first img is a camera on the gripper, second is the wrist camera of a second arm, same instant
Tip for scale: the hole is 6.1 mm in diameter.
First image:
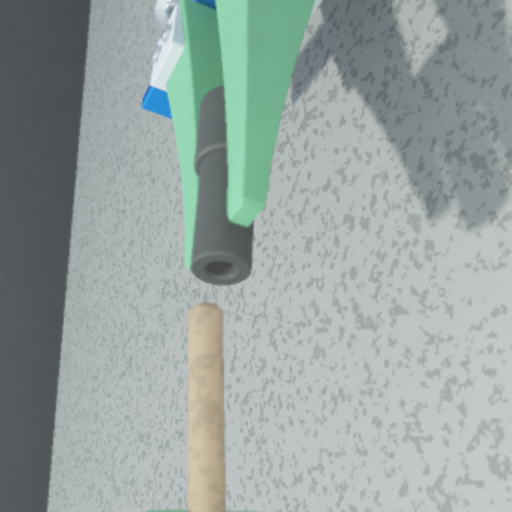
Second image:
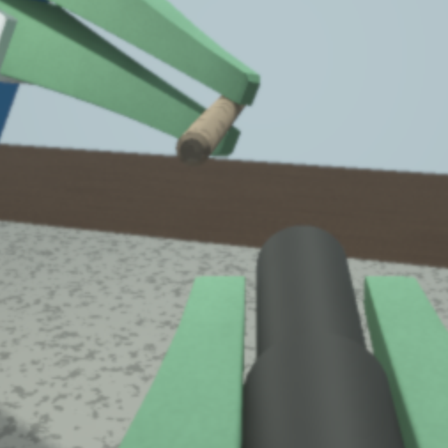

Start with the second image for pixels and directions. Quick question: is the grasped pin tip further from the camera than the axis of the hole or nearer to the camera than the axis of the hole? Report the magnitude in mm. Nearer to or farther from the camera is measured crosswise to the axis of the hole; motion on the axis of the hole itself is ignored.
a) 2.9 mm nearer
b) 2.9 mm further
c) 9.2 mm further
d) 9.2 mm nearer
d
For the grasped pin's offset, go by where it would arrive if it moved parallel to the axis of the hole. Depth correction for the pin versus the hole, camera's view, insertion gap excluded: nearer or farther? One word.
farther
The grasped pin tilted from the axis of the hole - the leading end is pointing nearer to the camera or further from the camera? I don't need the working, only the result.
nearer
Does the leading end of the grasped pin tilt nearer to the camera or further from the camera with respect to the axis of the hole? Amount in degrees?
nearer, 8°
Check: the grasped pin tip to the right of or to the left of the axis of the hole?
left
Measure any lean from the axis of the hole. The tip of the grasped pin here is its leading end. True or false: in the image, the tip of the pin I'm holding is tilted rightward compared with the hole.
False
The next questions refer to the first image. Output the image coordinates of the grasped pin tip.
(205, 306)
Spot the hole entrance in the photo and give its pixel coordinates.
(220, 270)
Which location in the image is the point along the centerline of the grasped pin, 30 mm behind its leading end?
(206, 484)
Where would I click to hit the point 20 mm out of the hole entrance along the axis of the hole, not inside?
(214, 355)
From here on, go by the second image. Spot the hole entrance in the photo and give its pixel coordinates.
(301, 266)
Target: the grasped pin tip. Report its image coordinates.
(192, 150)
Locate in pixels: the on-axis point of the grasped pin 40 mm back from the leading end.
(227, 107)
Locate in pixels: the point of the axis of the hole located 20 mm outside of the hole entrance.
(295, 206)
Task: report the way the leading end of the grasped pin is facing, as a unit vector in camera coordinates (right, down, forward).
[-0.11, 0.11, -0.99]
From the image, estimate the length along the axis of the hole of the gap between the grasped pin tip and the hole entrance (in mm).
20.0 mm
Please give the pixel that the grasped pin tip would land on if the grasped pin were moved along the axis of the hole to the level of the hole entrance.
(180, 202)
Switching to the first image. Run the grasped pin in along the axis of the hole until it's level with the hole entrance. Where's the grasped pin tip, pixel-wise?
(213, 213)
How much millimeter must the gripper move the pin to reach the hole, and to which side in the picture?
2.3 mm to the right
